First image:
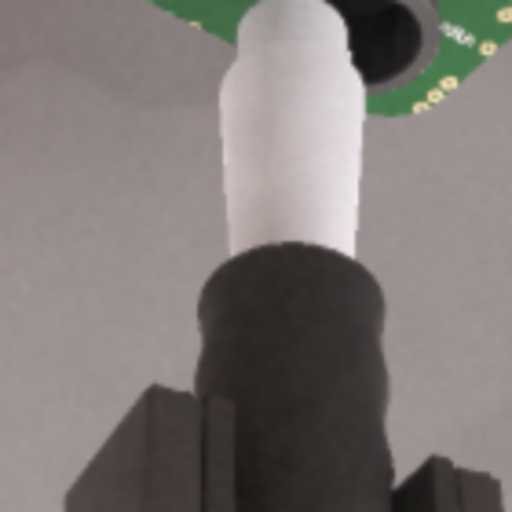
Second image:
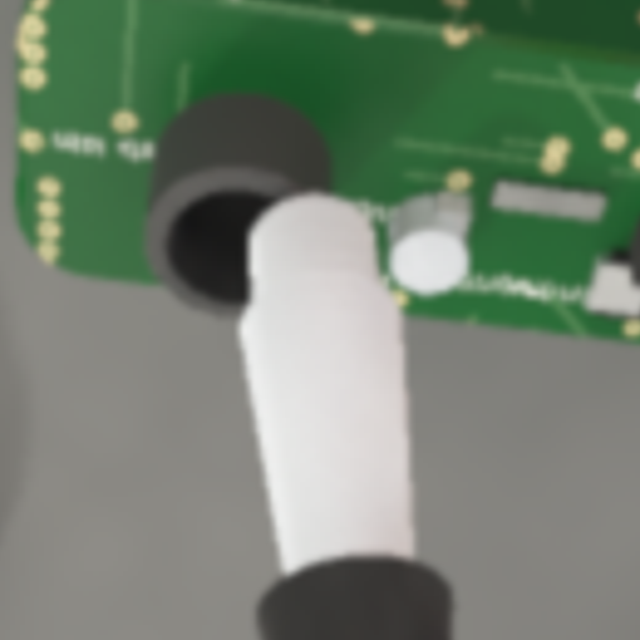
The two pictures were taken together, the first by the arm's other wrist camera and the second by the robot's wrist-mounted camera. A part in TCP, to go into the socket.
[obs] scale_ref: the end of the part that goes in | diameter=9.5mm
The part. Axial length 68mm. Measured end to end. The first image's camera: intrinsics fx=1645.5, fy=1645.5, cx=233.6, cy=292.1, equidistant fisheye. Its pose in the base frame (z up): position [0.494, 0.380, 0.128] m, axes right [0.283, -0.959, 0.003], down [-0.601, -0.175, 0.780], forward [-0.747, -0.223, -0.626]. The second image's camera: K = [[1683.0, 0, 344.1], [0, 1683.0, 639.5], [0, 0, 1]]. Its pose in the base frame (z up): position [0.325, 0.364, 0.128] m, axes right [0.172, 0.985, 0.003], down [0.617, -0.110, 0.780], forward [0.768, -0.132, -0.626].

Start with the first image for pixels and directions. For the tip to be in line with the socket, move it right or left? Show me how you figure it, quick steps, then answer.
Tip at (292, 36), socket at (358, 40)
Gap along the axis ≈ 0.8 mm
Pushed straight in, it lands at (291, 30)
Its miss has a component of 65.5 px left
Scale that way ≈ 11.59 px/mm
Offset = 65.5 / 11.59 = 5.7 mm
So: right

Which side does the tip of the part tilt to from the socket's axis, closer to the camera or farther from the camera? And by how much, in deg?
8° farther

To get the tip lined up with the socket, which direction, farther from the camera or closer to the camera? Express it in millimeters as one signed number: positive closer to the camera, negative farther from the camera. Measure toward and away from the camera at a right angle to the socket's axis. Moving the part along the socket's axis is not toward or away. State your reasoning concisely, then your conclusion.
The first image: tip at (292, 36), socket at (358, 40)
The second image: tip at (311, 240), socket at (238, 249)
Let g be the gap along the axis, d the offset away from the first image's camera, and s the offset to the right in the first image
s ≈ -5.6 mm
In the first image it looks -0.8 mm out along the axis: 0.68 g + 0.73 d + 0.02 s = -0.8
In the second image it looks -1.1 mm out along the axis: 0.62 g - 0.63 d + 0.47 s = -1.1
Solving: g = 0.8 mm, d = -1.7 mm
So: -1.7
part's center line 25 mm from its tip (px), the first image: (292, 227)
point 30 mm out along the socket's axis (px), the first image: (379, 314)
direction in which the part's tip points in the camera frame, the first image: [0.03, -0.68, 0.73]
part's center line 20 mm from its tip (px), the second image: (335, 444)
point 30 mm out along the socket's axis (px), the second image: (222, 536)
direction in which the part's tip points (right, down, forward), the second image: [-0.09, -0.84, 0.53]
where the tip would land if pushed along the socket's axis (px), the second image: (311, 233)
